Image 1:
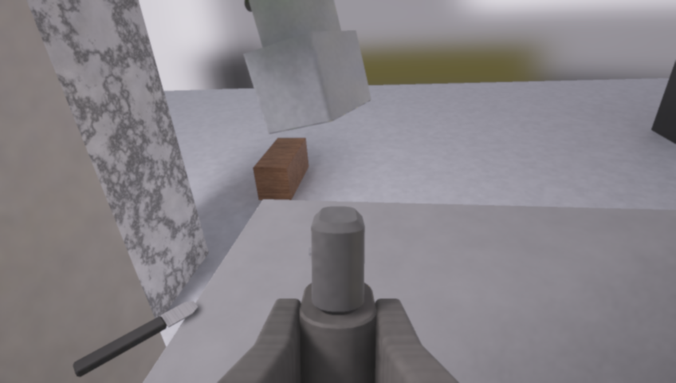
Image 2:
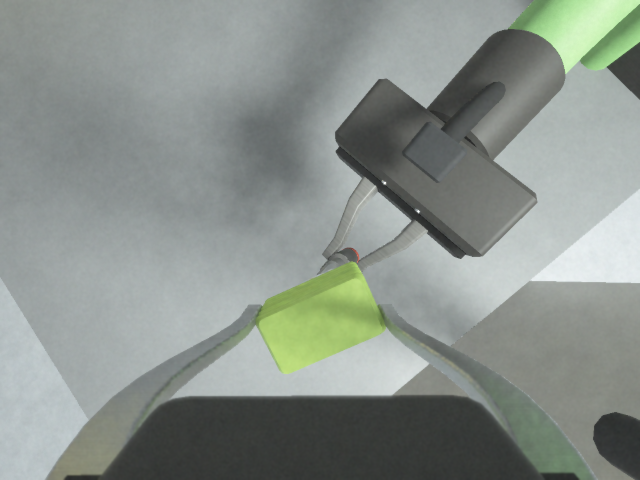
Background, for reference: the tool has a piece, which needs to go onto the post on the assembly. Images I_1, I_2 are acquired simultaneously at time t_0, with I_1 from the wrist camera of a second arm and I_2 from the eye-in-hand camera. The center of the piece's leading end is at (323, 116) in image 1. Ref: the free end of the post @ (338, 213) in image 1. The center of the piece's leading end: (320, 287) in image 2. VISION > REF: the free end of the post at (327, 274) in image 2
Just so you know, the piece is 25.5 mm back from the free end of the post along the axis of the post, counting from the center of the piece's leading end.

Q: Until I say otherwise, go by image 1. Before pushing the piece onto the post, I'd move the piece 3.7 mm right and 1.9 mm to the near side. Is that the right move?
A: Not yet. Swing the piece's tail end 14 degrees right and 8 degrees to the far side, pivoting on its leading end. Twist it 24 degrees counterclockwise, as seen from its tail end. Then make that move, and guide it straight on.

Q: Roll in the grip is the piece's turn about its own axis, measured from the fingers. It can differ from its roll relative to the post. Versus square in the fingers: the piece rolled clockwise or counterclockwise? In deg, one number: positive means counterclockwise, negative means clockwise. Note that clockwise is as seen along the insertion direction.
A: +24
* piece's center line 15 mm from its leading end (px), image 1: (308, 56)
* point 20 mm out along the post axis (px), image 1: (338, 137)
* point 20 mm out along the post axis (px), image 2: (320, 280)
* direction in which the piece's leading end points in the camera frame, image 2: [0.00, -0.14, 0.99]
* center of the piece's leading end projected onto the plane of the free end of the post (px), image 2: (329, 279)
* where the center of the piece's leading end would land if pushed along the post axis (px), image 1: (324, 212)

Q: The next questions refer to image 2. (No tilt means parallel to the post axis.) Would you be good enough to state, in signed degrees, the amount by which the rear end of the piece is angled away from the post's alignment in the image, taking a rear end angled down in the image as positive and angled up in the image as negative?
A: +3°
